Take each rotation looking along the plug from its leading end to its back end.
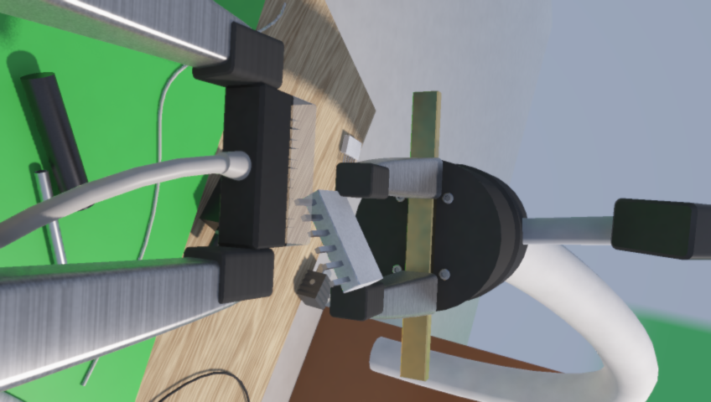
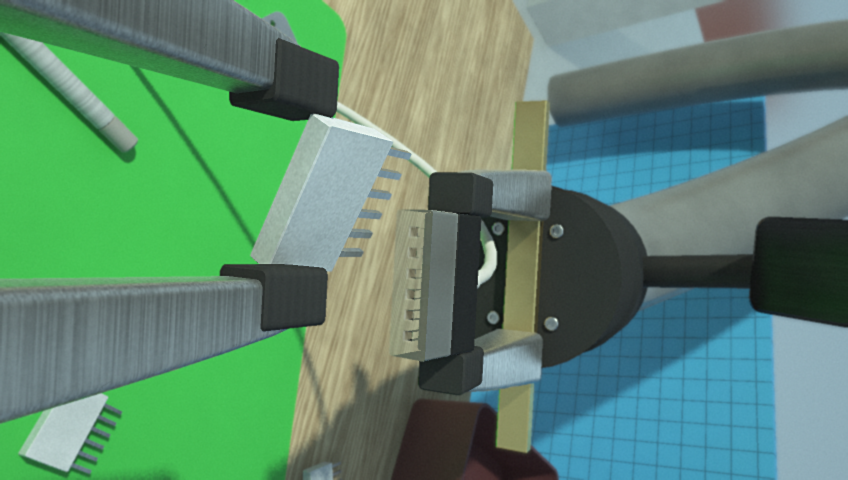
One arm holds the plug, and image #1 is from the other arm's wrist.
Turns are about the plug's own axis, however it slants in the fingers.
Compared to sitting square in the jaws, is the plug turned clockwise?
No

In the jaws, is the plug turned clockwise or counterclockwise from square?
Counterclockwise
